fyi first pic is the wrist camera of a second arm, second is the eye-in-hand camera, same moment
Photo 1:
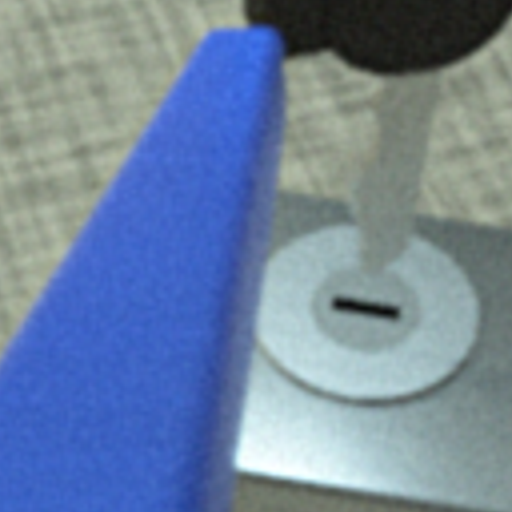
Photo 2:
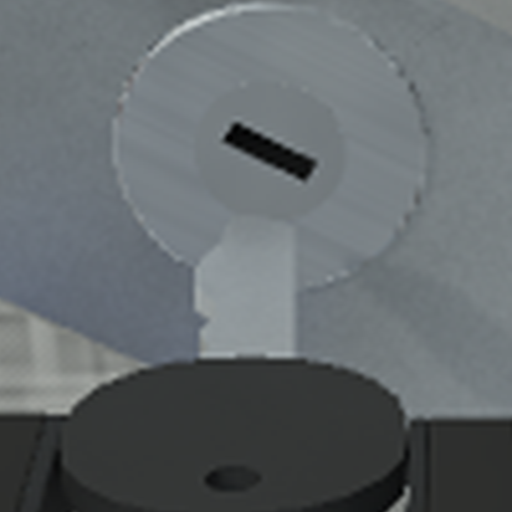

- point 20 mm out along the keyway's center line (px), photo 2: [250, 244]
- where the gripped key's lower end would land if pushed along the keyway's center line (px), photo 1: [363, 324]
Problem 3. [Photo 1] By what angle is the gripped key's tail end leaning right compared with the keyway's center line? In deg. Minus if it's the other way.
2
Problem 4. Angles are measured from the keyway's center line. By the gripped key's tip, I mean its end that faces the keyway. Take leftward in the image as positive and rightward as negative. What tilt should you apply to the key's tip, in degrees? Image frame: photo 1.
-2°
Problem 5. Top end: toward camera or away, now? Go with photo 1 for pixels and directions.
away
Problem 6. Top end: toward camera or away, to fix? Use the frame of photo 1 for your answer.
toward
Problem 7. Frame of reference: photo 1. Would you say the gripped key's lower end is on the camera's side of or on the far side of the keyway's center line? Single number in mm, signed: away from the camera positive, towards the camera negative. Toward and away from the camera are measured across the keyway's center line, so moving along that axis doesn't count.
-2.8
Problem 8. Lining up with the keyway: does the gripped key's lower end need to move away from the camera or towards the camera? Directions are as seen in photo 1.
away
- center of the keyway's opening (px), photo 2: [270, 151]
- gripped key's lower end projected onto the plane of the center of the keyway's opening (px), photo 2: [258, 175]
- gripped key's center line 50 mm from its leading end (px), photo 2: [234, 478]
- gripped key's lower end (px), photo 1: [370, 266]
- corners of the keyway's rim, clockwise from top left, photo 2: [233, 121], [318, 161], [306, 182], [222, 142]
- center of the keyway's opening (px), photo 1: [366, 308]
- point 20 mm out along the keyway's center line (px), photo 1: [378, 203]
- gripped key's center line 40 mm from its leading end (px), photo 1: [414, 15]
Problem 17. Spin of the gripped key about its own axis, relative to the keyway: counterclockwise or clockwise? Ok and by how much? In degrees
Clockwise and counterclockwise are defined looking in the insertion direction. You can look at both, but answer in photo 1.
counterclockwise, 27°
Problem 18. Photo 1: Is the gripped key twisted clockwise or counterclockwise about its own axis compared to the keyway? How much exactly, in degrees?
counterclockwise, 27°
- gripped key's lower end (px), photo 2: [247, 226]
